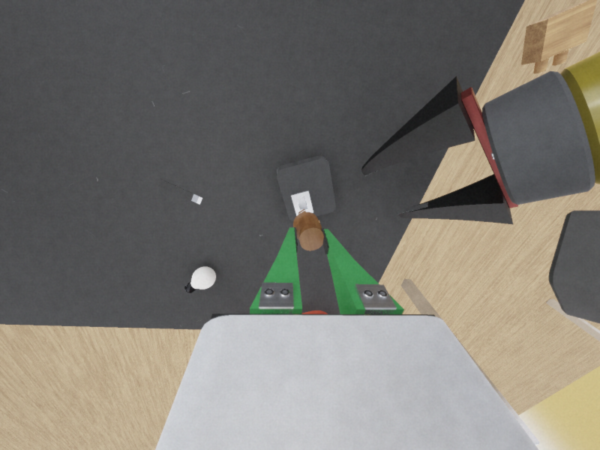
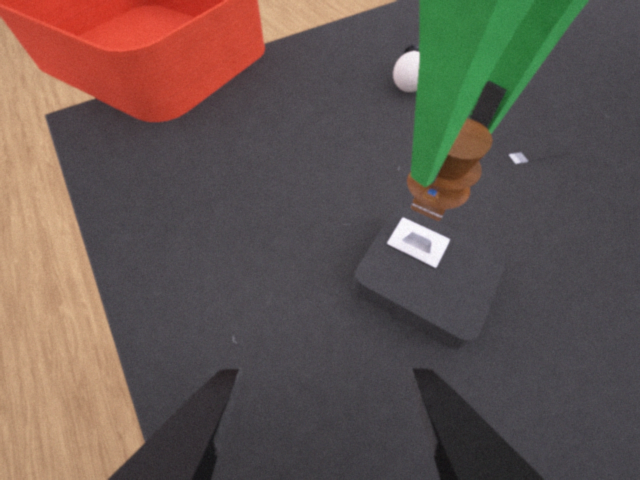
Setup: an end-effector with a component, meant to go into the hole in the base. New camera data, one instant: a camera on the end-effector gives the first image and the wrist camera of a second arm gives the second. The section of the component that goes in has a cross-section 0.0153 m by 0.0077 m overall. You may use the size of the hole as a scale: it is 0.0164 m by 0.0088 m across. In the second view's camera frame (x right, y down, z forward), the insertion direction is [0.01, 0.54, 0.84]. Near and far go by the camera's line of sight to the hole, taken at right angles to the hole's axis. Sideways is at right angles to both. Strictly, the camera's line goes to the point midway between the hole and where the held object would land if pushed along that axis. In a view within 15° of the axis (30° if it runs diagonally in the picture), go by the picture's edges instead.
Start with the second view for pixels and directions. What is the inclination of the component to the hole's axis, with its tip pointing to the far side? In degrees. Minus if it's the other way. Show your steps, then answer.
If it were straight, the component would be seen about 41° from end-on
It's seen about 38° from end-on
Its rear end leans 41 - 38 = 3° to the near side, so its tip points to the far side
Answer: 3
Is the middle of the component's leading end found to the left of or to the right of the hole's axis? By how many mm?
2.3 mm left
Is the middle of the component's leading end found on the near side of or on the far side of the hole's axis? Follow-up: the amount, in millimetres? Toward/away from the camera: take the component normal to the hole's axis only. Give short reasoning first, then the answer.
The second view: tip at (427, 210), hole at (418, 241)
The first view: tip at (302, 215), hole at (302, 204)
Let g be the gap along the axis, d the offset away from the second view's camera, and s the offset to the right in the second view
s ≈ -2.3 mm
In the second view it looks 16.0 mm out along the axis: 0.59 g + 0.81 d + 0.01 s = 16.0
In the first view it looks -3.1 mm across the axis (right is positive): -1.0 d - 0.05 s = -3.1
Solving: g = 22.7 mm, d = 3.2 mm
Answer: 3.2 mm to the far side
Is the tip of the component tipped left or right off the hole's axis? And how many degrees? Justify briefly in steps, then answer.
Tip at (427, 210)
30 mm back along its center line: (445, 168)
If it were straight, that would be at (446, 165)
The difference has a component of 0.6 px left
At about 2.48 px/mm, that's 0.6 / 2.48 = 0.2 mm
Its rear end leans asin(0.2 / 30) = 0° that way
Answer: 0°
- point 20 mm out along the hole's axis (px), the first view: (304, 211)
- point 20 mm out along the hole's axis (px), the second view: (428, 219)
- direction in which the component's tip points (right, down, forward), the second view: [0.04, 0.50, 0.86]
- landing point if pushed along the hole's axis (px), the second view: (416, 235)
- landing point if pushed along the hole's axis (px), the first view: (300, 206)
